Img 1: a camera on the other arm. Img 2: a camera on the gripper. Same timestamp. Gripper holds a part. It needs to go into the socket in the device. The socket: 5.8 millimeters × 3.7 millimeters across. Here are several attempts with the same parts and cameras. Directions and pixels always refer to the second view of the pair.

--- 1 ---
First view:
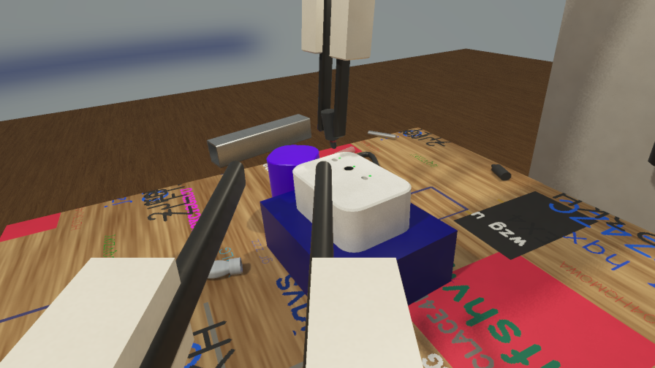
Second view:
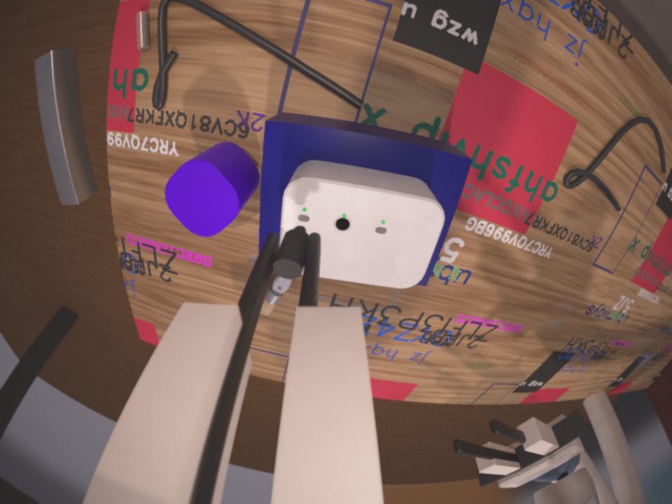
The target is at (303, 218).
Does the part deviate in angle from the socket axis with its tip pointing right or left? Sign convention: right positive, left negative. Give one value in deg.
1
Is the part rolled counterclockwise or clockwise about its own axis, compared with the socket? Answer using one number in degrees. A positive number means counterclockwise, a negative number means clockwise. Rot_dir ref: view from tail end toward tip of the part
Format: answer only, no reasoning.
3
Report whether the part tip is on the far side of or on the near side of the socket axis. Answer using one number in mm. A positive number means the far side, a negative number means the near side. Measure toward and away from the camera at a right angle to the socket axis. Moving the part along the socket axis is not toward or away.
0.0
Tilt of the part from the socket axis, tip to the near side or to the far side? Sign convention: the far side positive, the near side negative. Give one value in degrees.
-5
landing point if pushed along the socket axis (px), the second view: (303, 218)

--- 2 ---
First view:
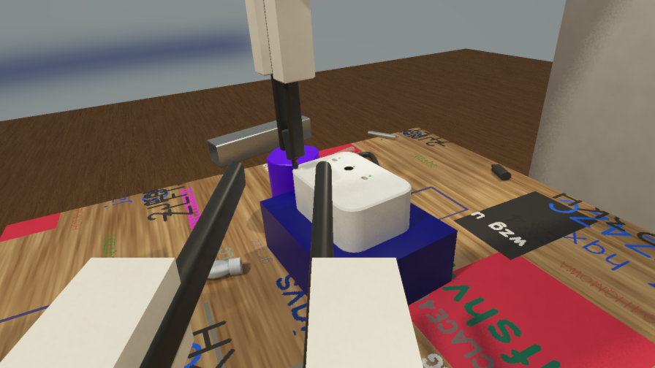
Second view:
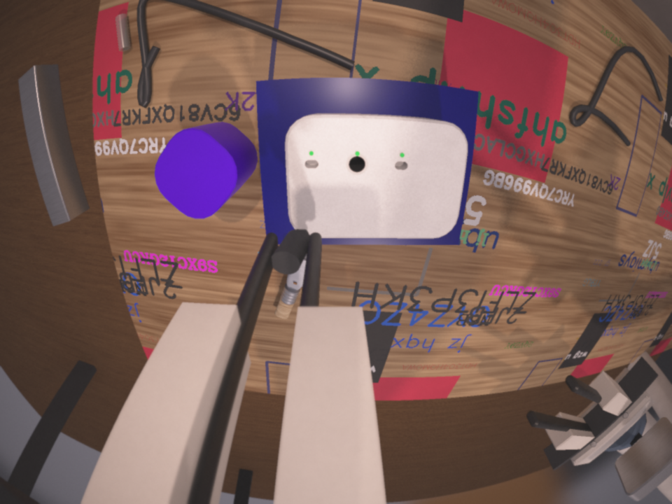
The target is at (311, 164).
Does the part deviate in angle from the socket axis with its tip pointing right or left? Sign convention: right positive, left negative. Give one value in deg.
9
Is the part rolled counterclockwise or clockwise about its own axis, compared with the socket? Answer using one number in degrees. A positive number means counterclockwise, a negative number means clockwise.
0
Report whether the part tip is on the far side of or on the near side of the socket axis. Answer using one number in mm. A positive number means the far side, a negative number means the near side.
30.9
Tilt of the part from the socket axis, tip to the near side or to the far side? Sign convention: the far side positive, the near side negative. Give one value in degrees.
-2
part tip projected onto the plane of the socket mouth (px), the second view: (303, 231)

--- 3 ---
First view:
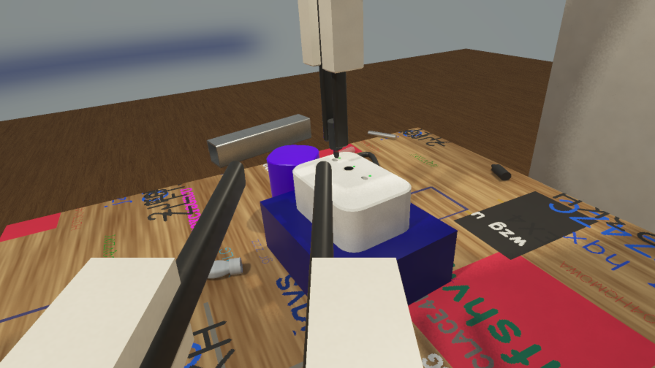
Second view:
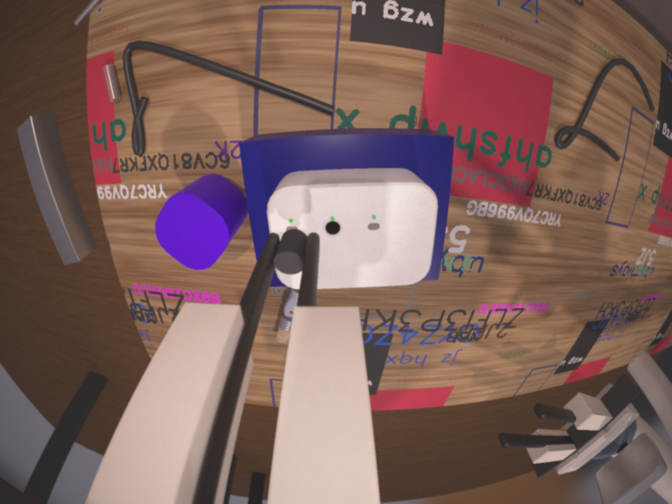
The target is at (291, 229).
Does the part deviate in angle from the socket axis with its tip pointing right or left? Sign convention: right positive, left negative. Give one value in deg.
0
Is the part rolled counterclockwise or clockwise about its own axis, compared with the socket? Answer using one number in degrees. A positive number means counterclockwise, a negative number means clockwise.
-13
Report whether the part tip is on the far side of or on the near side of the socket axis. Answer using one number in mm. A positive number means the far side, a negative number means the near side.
-1.0
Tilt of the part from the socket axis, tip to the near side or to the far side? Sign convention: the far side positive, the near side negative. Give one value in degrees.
0
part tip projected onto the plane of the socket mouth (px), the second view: (297, 229)

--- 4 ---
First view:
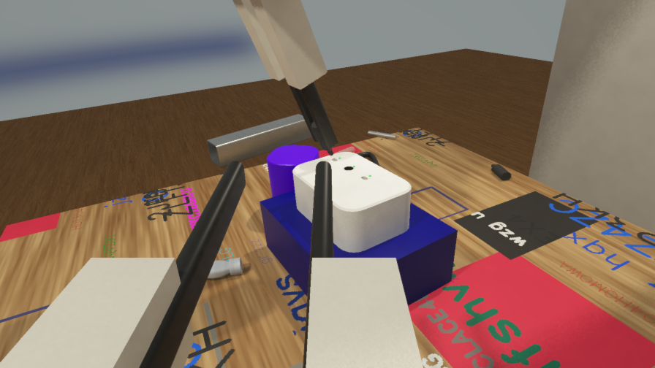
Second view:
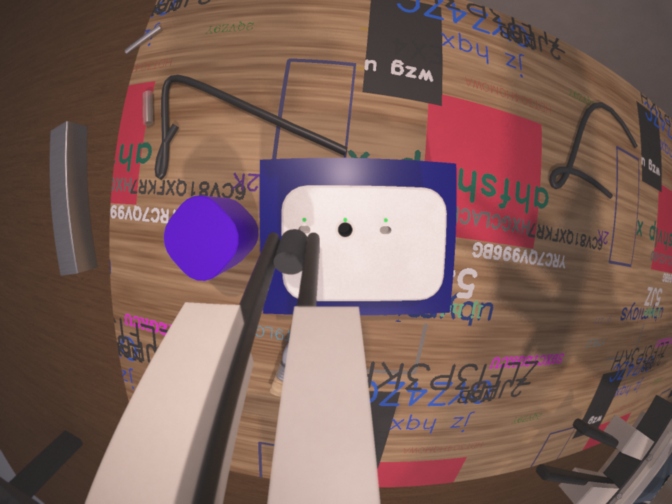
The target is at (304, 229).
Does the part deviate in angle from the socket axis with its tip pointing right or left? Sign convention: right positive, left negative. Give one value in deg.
-1
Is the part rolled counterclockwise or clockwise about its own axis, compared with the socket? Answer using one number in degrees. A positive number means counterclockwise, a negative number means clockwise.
-8
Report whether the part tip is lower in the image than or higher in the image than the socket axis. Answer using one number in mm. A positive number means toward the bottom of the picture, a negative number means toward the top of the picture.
0.7
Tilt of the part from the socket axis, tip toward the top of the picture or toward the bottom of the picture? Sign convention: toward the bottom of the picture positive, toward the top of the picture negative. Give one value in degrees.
-20
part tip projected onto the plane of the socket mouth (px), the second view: (297, 231)

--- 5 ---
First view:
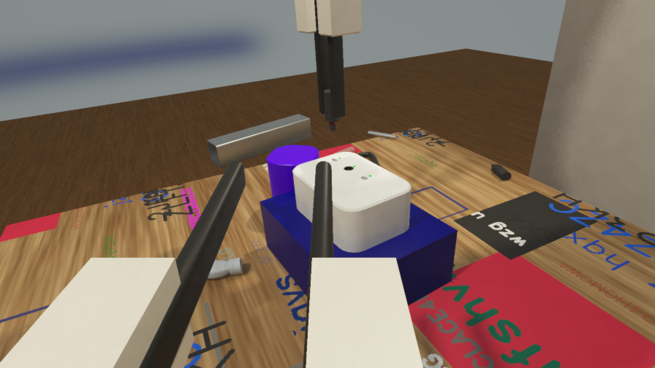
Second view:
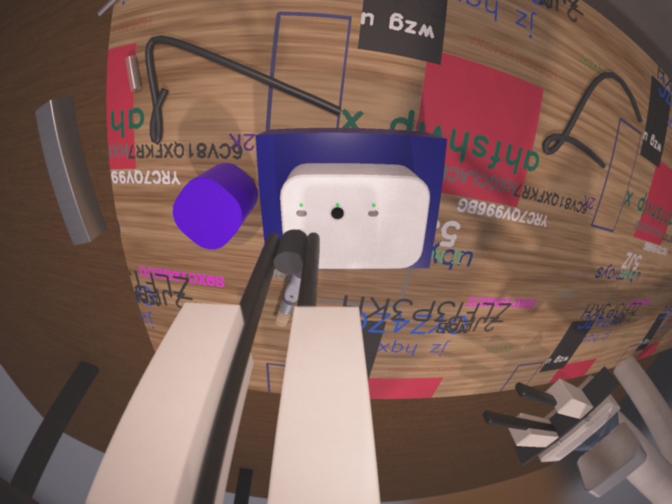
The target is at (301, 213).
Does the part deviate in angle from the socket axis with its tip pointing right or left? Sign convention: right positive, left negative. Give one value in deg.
0
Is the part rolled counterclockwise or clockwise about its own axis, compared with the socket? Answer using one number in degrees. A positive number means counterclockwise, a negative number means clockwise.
0
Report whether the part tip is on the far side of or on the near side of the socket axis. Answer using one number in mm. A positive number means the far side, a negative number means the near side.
0.0
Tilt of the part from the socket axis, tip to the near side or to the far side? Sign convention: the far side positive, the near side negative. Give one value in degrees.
0
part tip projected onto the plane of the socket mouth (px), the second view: (301, 213)

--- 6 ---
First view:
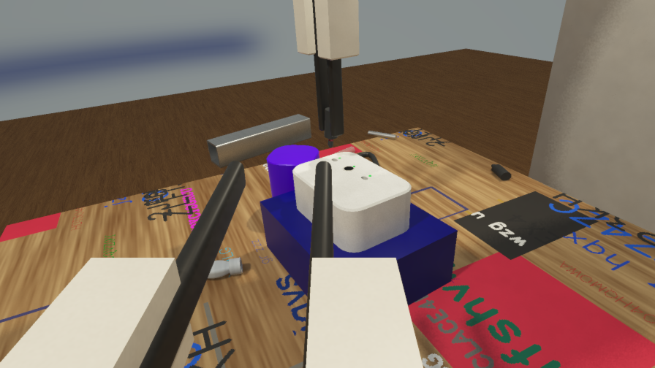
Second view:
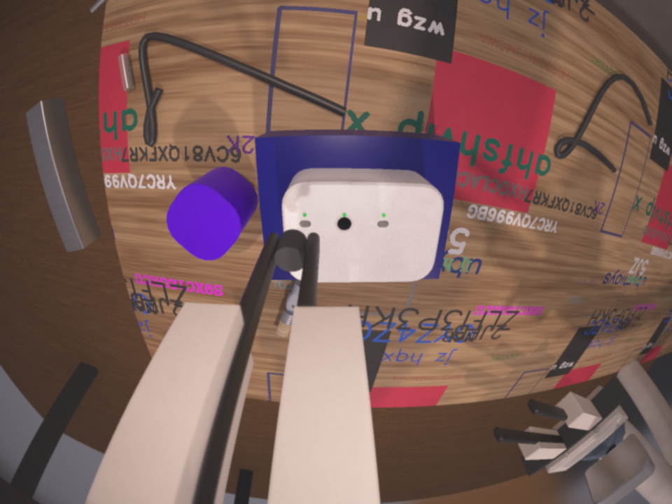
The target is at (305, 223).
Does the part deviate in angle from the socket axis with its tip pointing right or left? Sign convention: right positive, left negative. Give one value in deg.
-1
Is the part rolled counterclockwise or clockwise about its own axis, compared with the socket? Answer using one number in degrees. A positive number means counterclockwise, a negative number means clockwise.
-21
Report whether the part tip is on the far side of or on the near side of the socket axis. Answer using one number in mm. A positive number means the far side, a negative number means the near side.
1.6
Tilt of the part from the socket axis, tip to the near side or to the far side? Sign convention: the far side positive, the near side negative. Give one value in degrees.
5
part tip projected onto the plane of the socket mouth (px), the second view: (297, 225)
